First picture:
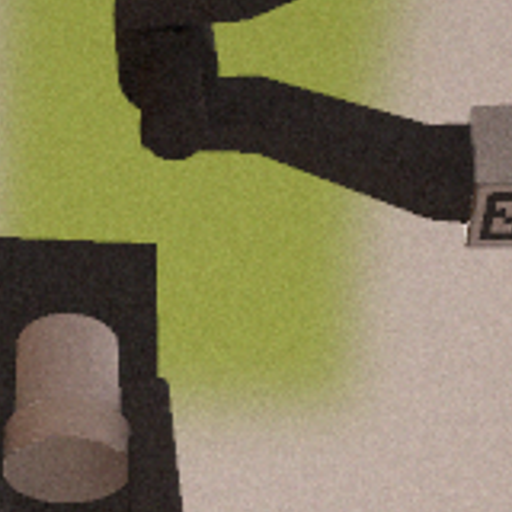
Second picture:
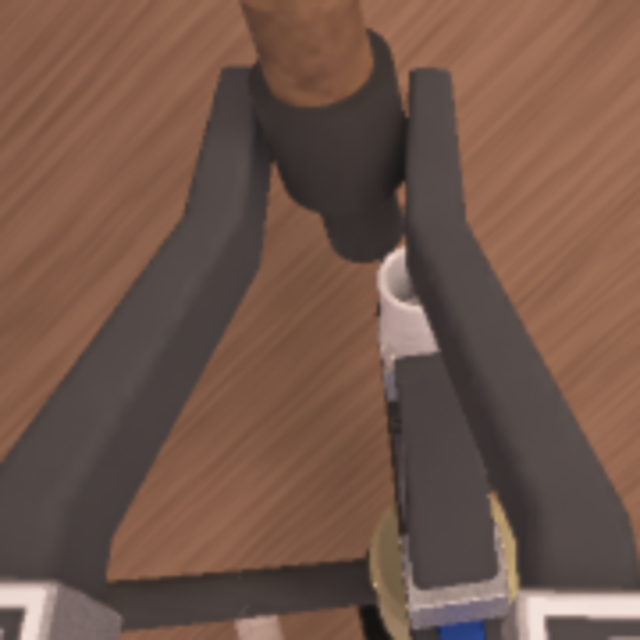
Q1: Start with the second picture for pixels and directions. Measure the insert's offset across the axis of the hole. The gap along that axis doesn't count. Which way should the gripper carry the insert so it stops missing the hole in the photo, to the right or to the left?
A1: It should carry it to the right.

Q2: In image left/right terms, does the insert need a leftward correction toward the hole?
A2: No

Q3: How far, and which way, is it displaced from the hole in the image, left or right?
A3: 8 mm left

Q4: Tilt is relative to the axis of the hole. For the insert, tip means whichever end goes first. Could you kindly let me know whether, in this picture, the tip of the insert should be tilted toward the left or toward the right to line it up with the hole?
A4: The tip should be tilted toward the left.

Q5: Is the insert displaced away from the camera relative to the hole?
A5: No

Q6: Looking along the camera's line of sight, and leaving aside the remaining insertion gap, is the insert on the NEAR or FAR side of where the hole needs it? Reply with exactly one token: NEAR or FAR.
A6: NEAR

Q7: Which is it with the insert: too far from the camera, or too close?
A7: Too close to the camera, 21 mm.
